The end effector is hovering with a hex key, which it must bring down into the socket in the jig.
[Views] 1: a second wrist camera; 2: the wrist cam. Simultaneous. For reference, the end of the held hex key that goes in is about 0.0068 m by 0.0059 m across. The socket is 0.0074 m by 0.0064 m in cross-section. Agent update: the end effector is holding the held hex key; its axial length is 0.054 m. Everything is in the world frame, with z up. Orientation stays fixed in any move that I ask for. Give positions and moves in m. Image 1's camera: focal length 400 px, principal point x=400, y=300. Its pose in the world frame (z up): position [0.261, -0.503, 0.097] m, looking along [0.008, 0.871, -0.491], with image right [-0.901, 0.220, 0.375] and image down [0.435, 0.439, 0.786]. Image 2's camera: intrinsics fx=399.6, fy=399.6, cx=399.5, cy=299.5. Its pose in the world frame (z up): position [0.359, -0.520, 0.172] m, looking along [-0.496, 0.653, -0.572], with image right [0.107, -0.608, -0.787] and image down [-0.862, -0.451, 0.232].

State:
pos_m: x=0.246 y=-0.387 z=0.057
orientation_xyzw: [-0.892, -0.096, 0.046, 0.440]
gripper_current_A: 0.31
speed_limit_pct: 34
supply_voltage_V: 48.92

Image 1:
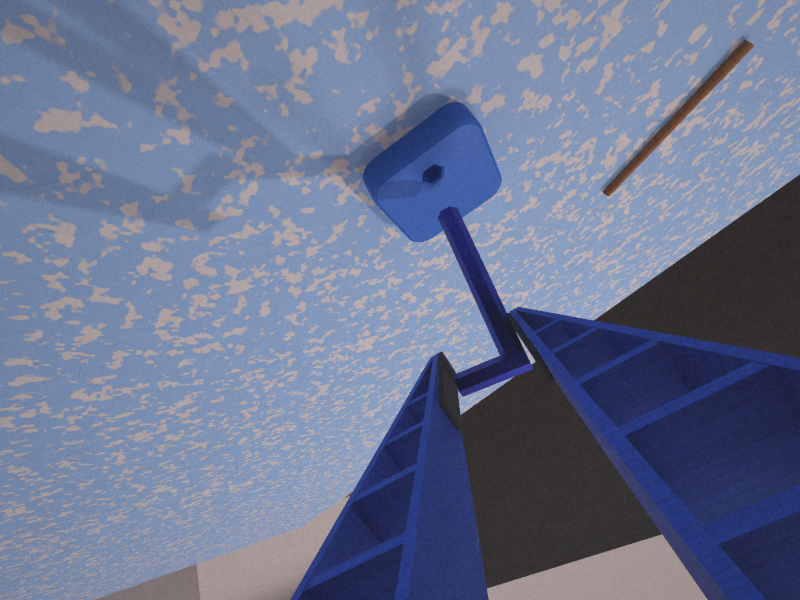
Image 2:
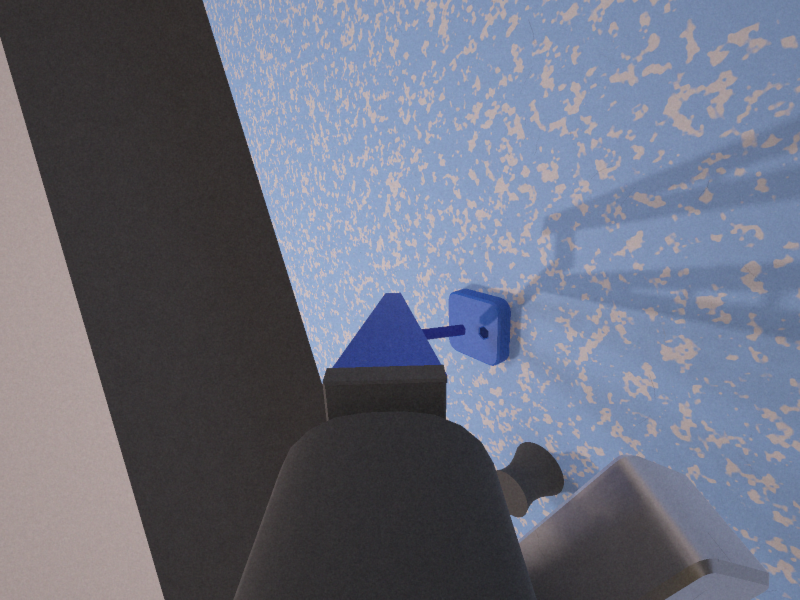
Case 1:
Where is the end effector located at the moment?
x=0.246 y=-0.387 z=0.057

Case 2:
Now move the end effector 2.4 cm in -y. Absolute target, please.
x=0.246 y=-0.411 z=0.057

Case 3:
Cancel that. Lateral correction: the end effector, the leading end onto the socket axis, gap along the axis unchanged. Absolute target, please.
x=0.245 y=-0.394 z=0.057
